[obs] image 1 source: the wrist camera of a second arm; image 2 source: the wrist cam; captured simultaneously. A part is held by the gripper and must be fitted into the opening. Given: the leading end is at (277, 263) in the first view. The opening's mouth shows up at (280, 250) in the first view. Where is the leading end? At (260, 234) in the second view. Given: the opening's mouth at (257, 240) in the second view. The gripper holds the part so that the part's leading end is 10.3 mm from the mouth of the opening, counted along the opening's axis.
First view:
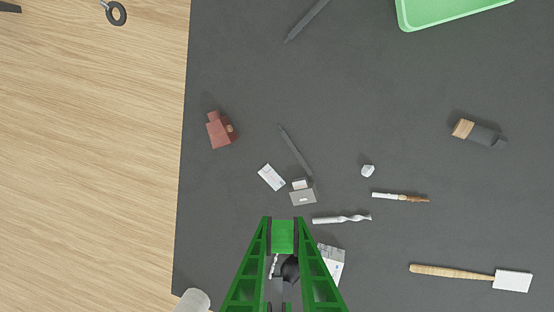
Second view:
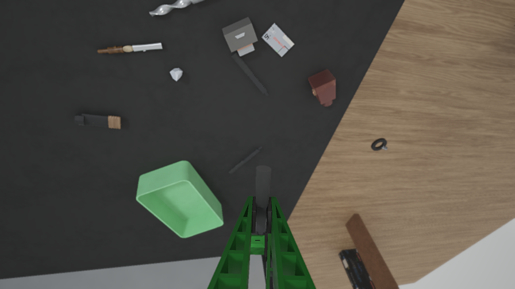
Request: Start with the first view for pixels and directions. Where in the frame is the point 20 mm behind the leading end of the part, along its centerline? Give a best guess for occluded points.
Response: (276, 288)
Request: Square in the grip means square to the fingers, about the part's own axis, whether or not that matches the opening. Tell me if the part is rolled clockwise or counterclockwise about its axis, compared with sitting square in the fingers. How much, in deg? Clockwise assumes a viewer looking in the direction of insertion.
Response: Hard to tell from this view: probably between 33° clockwise and 18° counterclockwise. I'd look again from closer, or from another side.
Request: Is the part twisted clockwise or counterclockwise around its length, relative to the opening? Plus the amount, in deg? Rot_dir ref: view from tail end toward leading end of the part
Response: Unclear from this view: probably between 31° clockwise and 21° counterclockwise. I'd look again from closer, or from another side.
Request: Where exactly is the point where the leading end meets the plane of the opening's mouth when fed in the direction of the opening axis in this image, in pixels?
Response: (277, 249)
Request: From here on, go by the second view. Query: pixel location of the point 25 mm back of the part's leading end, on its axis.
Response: (261, 219)
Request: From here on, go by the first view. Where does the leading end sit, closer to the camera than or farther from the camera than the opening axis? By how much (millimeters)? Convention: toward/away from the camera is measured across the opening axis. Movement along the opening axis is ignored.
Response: 1 mm farther
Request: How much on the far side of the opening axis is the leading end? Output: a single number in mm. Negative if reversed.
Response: 1
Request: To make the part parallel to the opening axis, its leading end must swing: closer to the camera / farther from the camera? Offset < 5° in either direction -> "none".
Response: none
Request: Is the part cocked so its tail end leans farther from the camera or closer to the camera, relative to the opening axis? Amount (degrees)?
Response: 0°
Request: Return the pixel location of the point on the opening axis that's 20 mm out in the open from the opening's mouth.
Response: (280, 276)
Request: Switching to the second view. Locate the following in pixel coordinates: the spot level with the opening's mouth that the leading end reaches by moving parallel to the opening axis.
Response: (260, 239)
